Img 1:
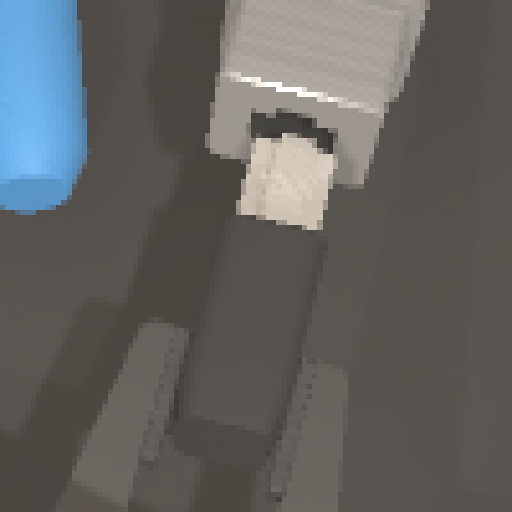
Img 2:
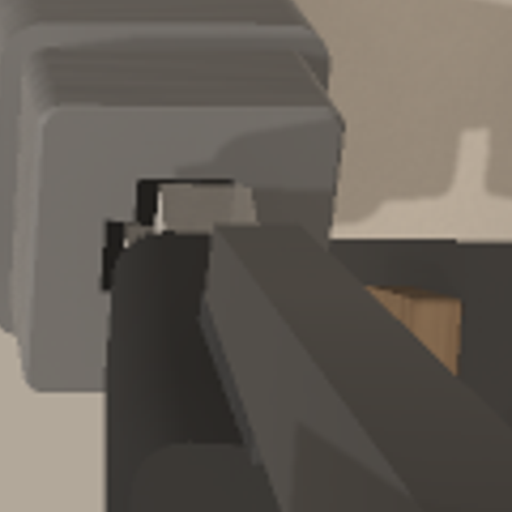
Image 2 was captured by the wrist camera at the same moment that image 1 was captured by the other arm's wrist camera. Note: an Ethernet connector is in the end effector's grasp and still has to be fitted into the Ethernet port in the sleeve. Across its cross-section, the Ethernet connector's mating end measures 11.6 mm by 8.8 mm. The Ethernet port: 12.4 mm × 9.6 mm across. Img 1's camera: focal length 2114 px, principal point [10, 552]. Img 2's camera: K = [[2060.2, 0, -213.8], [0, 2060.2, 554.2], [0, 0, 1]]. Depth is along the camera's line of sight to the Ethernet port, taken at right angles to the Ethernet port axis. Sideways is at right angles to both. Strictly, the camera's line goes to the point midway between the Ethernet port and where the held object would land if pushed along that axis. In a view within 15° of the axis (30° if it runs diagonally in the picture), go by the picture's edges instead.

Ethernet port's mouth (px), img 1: [291, 133]
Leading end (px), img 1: [293, 157]
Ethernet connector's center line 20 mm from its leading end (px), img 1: [263, 275]
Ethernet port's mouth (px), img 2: [179, 257]
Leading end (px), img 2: [197, 258]
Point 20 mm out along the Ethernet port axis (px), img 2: [219, 362]
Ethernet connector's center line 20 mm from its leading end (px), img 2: [210, 362]
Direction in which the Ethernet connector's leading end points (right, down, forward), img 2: [0.13, -0.47, 0.87]
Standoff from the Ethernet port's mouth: 3 mm
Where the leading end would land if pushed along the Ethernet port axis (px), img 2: [191, 242]
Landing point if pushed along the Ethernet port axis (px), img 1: [299, 138]
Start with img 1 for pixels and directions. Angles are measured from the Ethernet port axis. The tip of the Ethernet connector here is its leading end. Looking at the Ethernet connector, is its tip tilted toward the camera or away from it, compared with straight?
away
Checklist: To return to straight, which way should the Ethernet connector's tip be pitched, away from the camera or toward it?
The tip should be pitched 6° toward the camera.
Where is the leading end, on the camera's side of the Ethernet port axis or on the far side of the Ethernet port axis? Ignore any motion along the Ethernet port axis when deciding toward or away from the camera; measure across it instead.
Far side
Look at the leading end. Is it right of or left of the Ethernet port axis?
Right
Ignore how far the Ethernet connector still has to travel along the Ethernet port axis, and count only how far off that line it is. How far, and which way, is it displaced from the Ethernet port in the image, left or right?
1 mm right
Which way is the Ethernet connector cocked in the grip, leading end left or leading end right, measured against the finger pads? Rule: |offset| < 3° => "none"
none
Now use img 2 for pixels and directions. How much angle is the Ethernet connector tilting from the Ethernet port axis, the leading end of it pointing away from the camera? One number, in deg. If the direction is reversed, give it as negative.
3
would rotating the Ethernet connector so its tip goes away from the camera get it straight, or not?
no
